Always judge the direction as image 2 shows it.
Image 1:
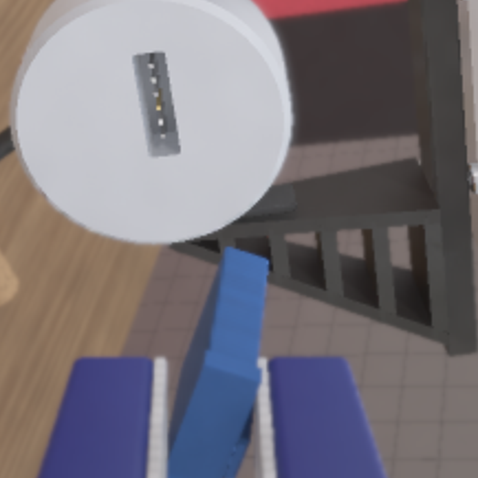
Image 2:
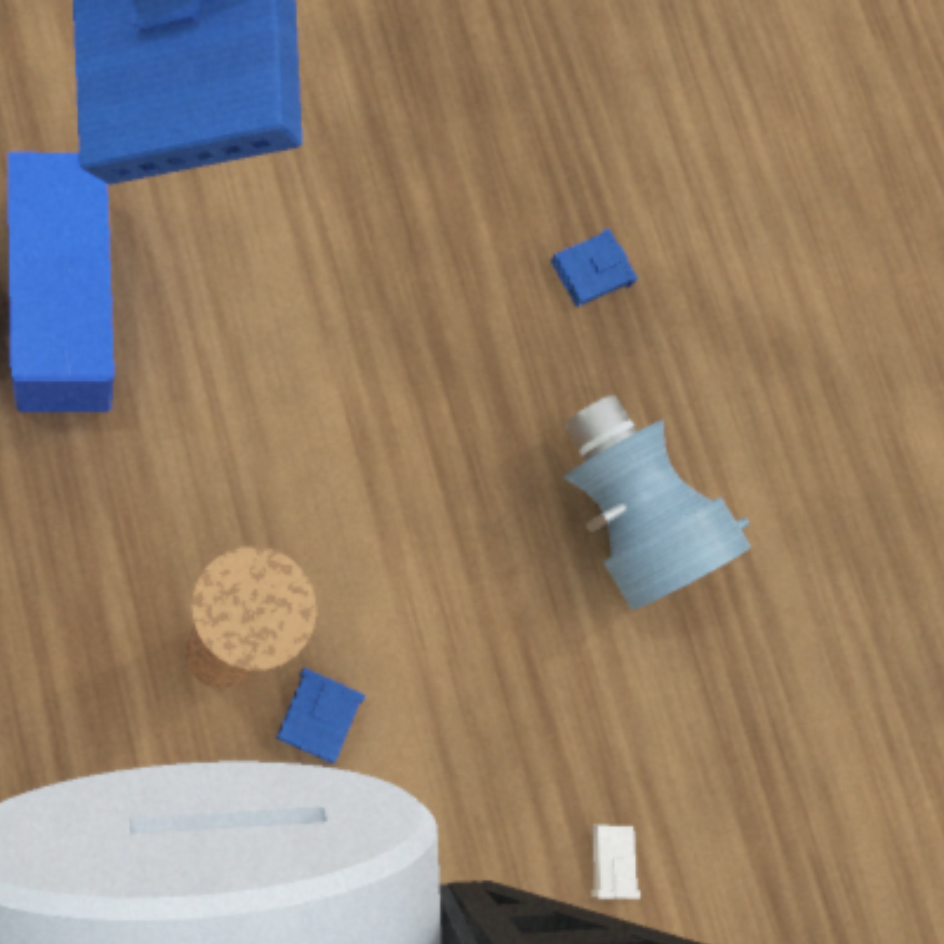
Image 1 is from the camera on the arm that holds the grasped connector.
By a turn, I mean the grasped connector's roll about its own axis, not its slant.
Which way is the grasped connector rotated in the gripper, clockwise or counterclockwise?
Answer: counterclockwise
